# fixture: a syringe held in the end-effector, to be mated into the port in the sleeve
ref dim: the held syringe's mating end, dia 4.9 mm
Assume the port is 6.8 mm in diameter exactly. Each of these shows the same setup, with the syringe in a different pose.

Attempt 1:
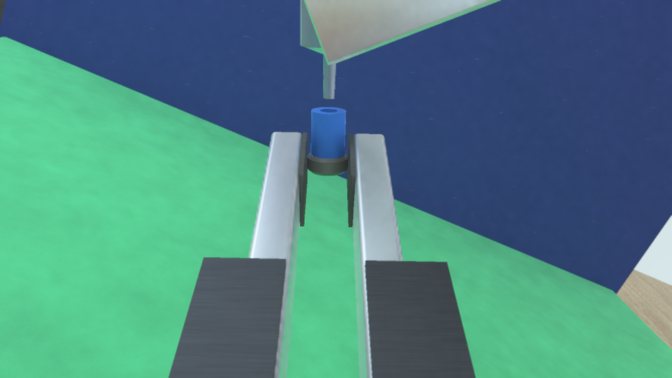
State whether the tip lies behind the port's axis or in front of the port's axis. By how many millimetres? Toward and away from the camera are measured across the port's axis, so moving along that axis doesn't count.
0 mm
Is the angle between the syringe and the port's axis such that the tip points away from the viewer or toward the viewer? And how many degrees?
0.0°
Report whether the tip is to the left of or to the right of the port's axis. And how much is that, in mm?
0 mm
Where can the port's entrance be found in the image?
[328, 110]

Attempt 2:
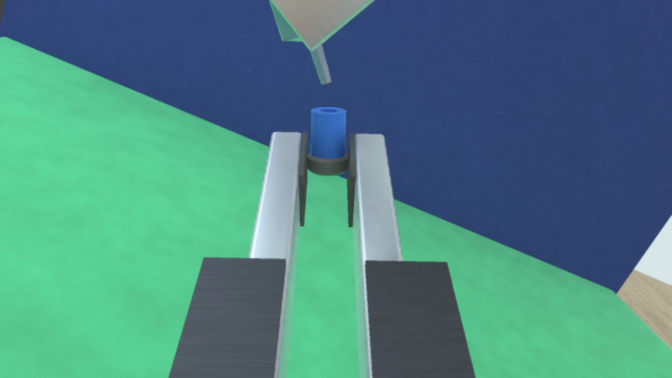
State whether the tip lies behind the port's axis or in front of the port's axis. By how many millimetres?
In front, 2 mm
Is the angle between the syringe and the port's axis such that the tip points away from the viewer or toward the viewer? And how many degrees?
Away, 1.6°
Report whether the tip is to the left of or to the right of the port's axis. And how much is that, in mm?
Left, 1 mm
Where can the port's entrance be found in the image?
[328, 110]

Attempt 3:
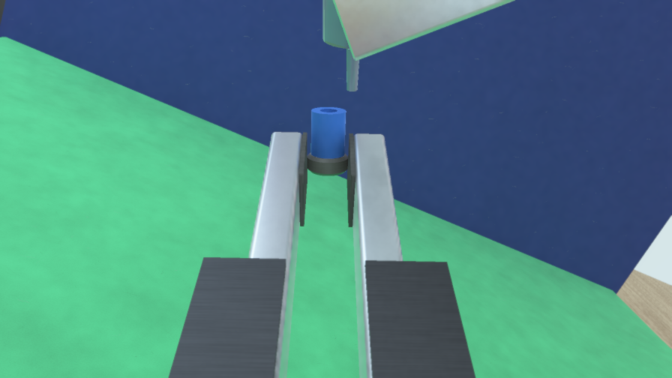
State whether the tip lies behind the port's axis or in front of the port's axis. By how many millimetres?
0 mm
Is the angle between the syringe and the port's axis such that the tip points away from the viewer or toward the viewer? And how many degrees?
Away, 13.6°
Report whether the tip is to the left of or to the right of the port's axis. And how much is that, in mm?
Right, 9 mm
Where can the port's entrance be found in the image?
[328, 110]

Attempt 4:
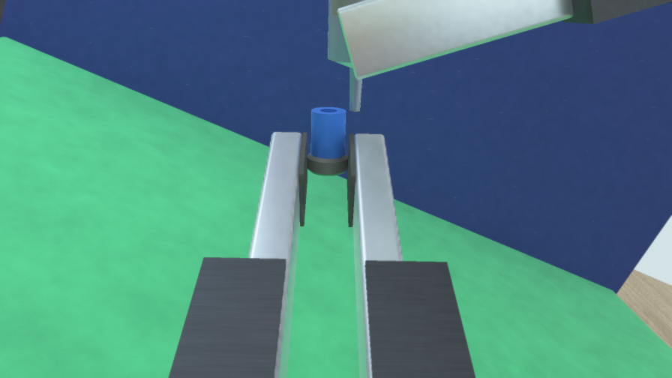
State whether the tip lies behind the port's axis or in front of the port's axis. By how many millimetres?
Behind, 1 mm
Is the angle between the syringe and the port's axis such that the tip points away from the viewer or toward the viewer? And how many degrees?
Away, 0.8°
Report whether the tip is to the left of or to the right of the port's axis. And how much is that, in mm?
Right, 10 mm
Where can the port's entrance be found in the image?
[328, 110]
